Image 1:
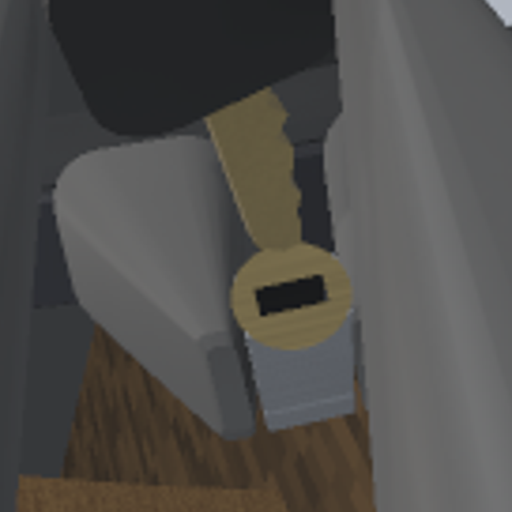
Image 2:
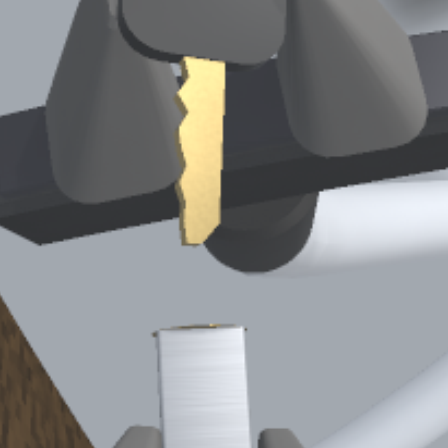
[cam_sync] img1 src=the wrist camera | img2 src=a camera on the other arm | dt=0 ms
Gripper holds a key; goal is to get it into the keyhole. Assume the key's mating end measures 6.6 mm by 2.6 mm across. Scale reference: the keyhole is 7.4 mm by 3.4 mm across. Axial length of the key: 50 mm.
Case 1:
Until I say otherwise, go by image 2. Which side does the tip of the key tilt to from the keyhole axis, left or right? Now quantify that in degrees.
Left, 5°
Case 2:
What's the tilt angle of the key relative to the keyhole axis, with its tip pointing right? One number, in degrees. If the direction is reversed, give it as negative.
-5
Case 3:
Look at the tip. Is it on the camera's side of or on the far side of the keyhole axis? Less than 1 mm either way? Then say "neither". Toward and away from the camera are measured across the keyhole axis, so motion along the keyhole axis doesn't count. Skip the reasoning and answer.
Camera's side
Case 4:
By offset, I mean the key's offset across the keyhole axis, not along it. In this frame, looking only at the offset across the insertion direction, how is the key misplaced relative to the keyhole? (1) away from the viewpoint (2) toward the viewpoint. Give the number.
2
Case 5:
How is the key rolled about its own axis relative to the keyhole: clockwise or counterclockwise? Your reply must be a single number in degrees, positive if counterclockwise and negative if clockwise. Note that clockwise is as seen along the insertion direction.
14
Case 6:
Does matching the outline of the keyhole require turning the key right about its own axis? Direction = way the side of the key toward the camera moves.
No
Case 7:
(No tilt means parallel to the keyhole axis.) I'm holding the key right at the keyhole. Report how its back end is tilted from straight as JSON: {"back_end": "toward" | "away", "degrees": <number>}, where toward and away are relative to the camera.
{"back_end": "toward", "degrees": 7}
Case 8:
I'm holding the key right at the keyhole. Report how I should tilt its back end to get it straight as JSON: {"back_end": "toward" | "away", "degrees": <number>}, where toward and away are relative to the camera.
{"back_end": "away", "degrees": 7}
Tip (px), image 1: [287, 237]
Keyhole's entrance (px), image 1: [291, 295]
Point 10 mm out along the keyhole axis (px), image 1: [286, 258]
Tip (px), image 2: [191, 244]
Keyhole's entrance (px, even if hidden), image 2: [199, 332]
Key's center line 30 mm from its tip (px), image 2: [201, 37]
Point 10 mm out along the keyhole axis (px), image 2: [195, 259]
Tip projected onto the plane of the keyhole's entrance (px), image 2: [195, 331]
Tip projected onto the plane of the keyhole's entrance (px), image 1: [293, 282]
